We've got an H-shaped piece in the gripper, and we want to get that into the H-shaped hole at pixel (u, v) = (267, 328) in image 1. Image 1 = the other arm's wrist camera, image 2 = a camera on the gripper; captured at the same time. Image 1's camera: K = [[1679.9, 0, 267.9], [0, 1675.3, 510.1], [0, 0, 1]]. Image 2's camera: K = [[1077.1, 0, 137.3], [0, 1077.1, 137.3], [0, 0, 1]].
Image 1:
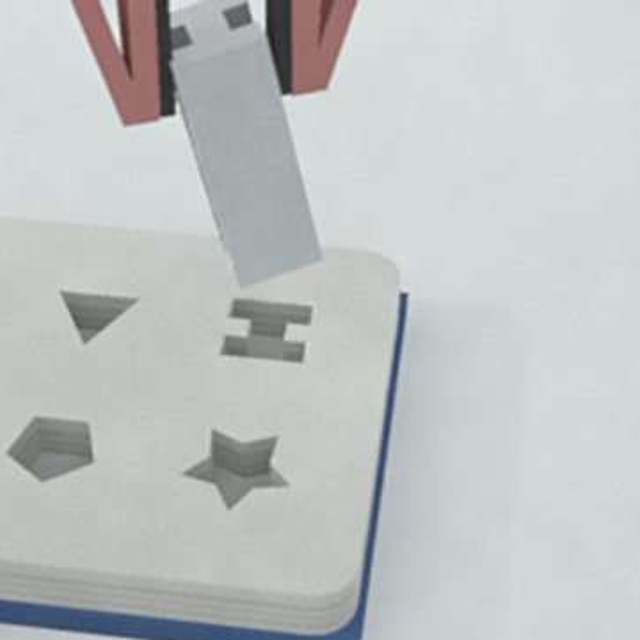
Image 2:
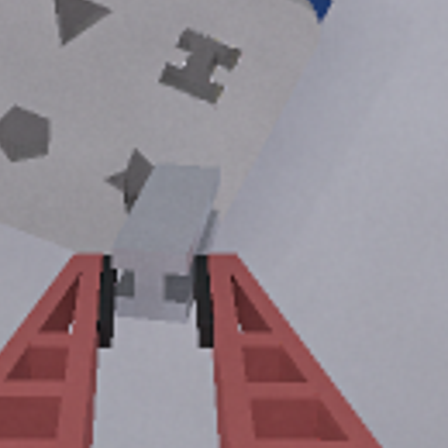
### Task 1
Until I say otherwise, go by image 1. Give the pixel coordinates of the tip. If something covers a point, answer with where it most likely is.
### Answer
(270, 248)

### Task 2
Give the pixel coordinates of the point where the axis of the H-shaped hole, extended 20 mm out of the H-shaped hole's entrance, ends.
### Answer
(266, 223)

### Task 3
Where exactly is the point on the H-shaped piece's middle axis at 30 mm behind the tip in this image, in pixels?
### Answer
(215, 54)

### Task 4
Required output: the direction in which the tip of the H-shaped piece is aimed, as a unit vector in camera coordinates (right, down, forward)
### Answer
[0.21, 0.63, 0.75]

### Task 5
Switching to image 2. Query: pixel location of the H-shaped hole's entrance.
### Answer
(200, 67)

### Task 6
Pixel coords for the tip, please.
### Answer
(187, 195)

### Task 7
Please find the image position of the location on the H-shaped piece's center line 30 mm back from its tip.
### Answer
(153, 274)

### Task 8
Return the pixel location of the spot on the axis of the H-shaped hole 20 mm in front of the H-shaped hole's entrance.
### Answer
(204, 107)

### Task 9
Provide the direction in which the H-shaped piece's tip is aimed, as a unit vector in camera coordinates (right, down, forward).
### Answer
[0.21, -0.34, 0.92]

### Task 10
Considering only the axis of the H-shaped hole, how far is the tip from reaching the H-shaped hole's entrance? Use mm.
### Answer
28 mm

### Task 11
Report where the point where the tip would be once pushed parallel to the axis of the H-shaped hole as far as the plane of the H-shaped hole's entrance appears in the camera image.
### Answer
(183, 130)

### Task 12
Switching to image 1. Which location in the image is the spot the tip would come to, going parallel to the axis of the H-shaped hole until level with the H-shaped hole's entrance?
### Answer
(272, 395)

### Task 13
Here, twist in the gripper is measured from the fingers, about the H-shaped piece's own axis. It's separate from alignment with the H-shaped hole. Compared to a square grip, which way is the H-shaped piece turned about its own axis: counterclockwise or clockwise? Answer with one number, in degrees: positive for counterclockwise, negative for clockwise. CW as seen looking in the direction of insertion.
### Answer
0

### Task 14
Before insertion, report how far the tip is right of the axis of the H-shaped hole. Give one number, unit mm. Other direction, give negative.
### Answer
+1

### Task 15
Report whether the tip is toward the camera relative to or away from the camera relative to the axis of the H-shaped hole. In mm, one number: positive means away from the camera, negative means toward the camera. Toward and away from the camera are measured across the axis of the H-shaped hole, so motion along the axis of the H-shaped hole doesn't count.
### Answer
-13

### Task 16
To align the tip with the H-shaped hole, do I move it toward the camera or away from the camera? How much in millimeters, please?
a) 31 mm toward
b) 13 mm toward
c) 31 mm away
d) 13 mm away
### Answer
d

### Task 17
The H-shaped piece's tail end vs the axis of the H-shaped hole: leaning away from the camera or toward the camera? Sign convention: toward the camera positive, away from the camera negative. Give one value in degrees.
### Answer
-1

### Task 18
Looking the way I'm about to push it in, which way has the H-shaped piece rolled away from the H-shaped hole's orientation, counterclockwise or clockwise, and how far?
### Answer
Counterclockwise, 24°.

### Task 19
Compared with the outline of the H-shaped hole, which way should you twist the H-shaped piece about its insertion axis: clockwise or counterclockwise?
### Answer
Twist it clockwise.

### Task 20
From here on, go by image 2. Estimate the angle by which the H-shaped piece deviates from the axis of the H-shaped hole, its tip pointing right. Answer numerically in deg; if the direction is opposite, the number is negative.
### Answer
+11

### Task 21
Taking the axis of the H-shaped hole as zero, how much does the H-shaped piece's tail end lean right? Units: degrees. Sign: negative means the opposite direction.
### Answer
-11
